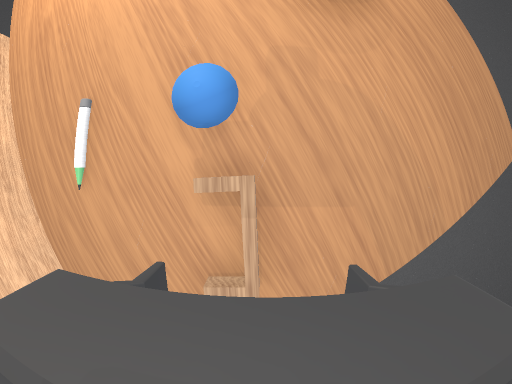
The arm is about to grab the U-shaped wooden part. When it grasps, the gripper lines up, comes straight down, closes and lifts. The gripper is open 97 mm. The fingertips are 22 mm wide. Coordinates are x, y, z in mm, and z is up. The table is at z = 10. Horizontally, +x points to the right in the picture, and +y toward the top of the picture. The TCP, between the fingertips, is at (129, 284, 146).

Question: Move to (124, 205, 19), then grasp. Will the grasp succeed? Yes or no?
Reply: No
